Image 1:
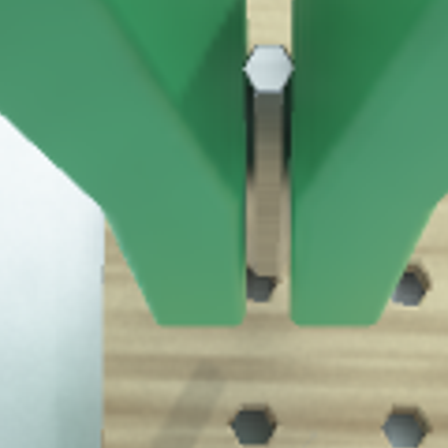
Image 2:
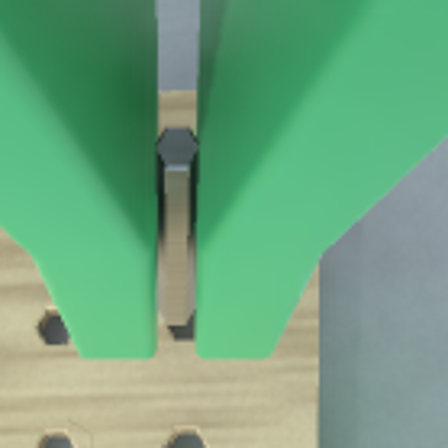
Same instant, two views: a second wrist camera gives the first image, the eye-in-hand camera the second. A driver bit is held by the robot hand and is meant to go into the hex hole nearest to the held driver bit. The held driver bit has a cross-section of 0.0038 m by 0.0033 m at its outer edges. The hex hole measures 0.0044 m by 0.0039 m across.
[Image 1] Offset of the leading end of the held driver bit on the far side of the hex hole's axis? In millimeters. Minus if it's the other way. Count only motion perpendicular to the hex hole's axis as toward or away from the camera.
0.5
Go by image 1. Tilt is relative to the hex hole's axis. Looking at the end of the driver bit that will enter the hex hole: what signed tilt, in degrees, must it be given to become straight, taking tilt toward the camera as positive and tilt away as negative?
2°
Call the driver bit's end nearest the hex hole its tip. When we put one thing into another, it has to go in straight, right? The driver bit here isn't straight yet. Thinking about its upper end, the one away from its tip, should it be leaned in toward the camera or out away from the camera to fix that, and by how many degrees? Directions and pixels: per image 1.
Out away from the camera, 2 degrees.
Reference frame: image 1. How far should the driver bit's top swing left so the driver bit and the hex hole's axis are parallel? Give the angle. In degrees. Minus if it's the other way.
-6
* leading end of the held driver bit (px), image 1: (267, 259)
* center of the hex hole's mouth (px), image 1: (255, 279)
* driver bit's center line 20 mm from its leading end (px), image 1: (268, 178)
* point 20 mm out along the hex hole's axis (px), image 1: (279, 204)
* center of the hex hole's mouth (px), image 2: (186, 320)
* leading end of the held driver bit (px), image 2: (176, 309)
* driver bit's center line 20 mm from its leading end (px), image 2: (176, 241)
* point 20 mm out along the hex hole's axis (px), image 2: (166, 257)
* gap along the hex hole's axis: 5.0 mm
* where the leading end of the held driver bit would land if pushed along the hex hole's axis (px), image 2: (180, 324)
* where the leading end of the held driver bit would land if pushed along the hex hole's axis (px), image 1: (261, 276)
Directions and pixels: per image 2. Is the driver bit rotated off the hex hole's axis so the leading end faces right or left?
left
